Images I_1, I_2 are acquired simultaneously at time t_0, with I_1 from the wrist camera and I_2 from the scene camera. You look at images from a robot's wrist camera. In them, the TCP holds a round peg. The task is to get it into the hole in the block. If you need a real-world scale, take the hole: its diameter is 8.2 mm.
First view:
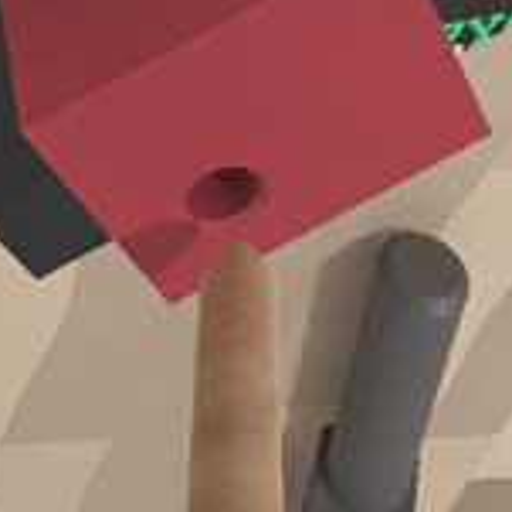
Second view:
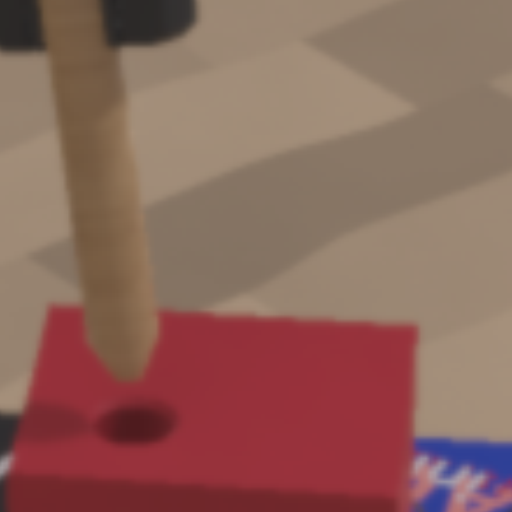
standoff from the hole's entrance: 6 mm
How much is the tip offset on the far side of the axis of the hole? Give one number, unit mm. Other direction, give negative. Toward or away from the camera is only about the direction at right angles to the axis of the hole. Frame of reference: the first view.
1
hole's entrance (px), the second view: (133, 420)
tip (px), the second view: (129, 379)
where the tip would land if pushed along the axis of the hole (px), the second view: (128, 424)
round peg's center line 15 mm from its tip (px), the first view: (236, 377)
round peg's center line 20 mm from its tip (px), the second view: (102, 190)
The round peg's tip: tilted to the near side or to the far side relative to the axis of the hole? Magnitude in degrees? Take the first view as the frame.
17° to the far side
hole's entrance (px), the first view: (224, 200)
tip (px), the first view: (239, 252)
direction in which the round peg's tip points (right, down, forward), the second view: [0.15, 0.98, 0.15]
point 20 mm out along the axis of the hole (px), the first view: (285, 389)
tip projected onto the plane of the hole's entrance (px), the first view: (224, 205)
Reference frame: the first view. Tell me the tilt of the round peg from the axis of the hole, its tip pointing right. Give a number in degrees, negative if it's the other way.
14
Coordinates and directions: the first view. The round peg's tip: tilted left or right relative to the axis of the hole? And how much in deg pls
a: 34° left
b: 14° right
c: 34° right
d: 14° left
b
